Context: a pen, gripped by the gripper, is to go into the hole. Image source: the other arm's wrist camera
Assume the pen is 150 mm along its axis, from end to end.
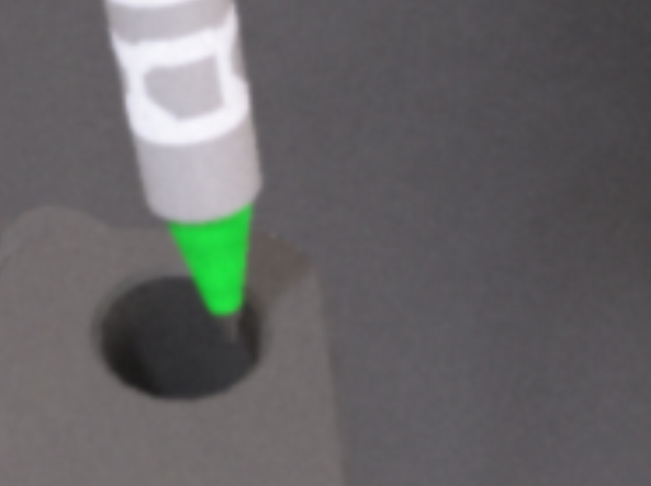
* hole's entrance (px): [180, 329]
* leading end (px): [231, 338]
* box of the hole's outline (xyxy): [99, 269, 263, 394]
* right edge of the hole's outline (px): [263, 331]
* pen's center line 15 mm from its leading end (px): [200, 172]
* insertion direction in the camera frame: [0.01, 0.69, 0.73]
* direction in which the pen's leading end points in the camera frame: [0.17, 0.80, 0.58]
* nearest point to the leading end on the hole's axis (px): [180, 322]
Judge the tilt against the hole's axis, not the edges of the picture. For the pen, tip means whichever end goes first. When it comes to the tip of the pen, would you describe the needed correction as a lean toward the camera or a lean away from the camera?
Away
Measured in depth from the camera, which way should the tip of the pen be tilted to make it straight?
Away from the camera
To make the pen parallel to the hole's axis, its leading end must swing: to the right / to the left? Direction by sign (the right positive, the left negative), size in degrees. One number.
-9
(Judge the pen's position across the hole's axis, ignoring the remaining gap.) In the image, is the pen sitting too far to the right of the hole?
Yes
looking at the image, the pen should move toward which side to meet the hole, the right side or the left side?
the left side
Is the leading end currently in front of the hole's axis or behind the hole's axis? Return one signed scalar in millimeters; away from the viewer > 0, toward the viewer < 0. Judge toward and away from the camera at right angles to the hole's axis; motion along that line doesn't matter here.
-1.5
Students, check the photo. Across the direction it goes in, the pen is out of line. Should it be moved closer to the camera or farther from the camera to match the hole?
Farther
